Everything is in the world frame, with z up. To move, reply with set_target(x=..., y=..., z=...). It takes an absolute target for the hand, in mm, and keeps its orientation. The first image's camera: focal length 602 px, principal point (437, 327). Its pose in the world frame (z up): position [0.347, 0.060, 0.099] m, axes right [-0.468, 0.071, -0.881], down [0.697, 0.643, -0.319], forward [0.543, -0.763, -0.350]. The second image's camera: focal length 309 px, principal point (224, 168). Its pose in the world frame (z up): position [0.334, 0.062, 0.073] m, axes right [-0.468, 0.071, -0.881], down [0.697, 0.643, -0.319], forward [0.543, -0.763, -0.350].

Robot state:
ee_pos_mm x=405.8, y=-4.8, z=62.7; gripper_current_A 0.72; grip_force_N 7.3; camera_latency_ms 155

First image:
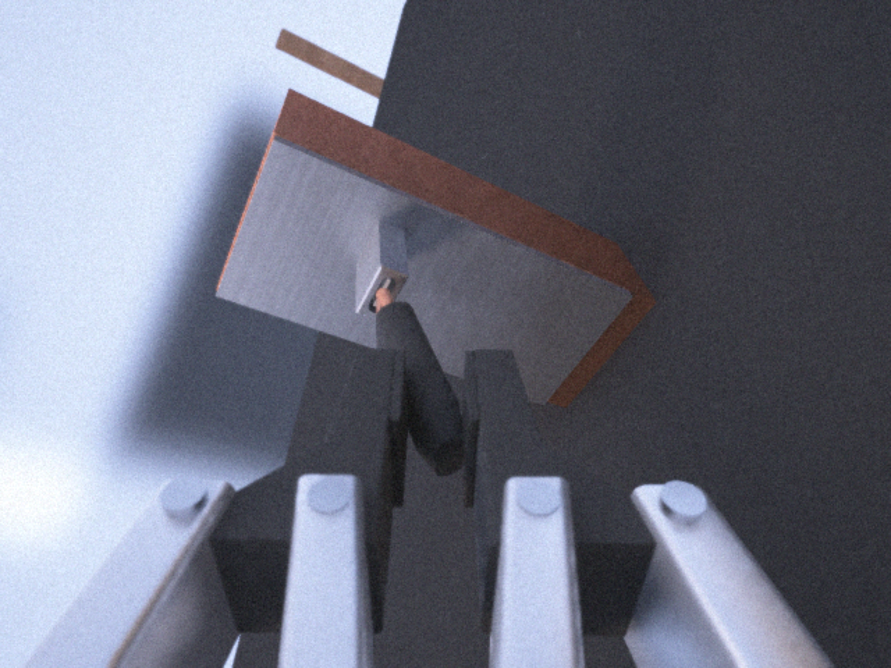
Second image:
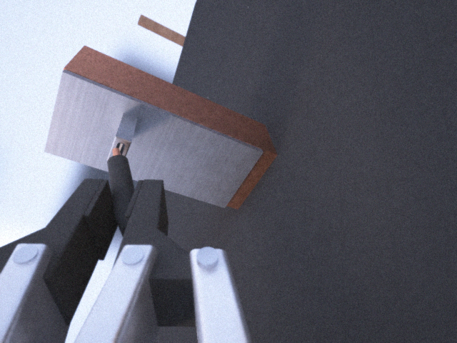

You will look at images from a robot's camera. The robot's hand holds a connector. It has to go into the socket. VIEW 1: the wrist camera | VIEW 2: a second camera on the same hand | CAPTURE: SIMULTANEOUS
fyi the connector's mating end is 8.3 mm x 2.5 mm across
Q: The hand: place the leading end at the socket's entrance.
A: set_target(x=406.1, y=-7.8, z=62.7)
